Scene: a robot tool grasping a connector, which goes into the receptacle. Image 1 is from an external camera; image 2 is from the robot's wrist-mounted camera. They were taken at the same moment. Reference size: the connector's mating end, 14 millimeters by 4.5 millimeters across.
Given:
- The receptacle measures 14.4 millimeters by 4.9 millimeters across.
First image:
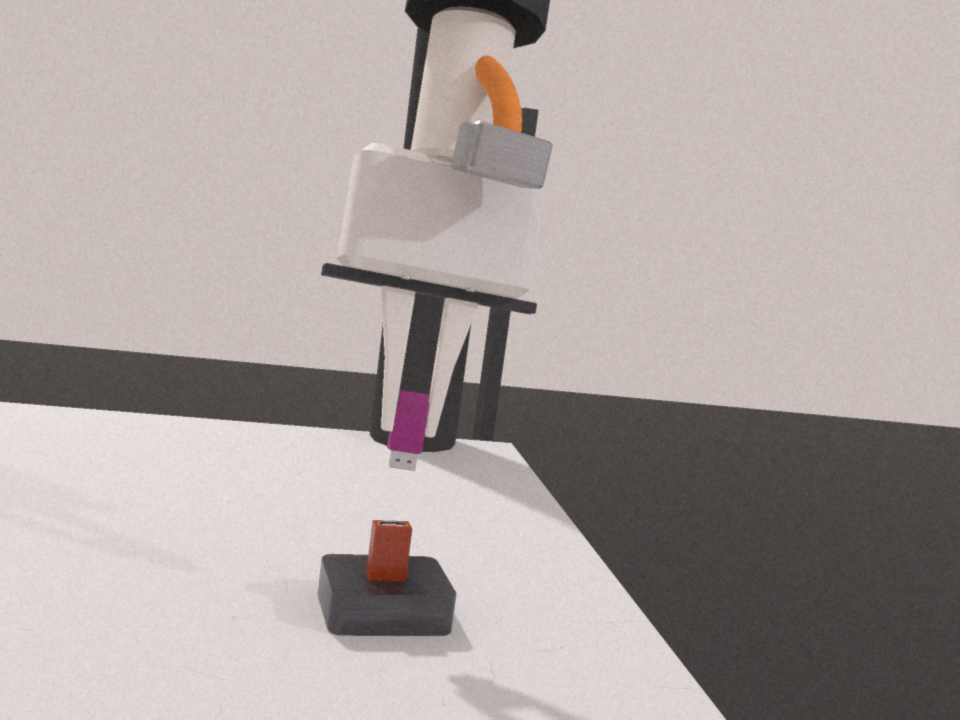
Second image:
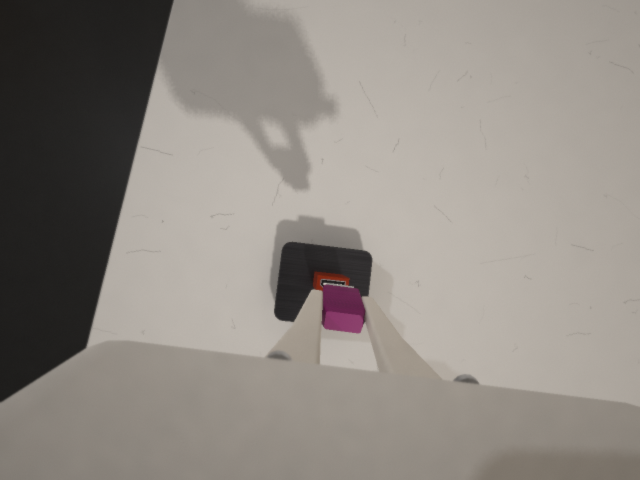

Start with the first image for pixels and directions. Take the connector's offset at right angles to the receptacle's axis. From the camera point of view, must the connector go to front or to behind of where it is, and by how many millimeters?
To behind, 1.2 mm

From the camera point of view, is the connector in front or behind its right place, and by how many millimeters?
In front, 1.2 mm
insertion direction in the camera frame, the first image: [-0.13, 0.98, 0.18]

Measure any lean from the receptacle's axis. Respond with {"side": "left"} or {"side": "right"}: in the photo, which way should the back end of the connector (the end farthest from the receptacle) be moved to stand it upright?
{"side": "left"}

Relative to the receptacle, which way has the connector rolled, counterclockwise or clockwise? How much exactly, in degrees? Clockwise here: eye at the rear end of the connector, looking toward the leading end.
clockwise, 1 degree
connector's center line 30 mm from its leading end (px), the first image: (410, 411)
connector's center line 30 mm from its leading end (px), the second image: (342, 312)

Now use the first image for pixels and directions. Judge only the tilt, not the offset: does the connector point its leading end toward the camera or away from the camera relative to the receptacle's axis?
toward

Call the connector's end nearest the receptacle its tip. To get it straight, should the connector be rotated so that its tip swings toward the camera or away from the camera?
Away from the camera
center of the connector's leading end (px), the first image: (401, 468)
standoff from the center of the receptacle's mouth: 30.4 mm
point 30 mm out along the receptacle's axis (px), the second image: (340, 291)
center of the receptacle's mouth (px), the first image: (392, 523)
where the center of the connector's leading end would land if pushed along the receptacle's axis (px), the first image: (394, 524)
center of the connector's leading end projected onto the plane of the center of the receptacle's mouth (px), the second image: (331, 282)
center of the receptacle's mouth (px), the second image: (332, 284)
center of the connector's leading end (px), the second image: (339, 288)
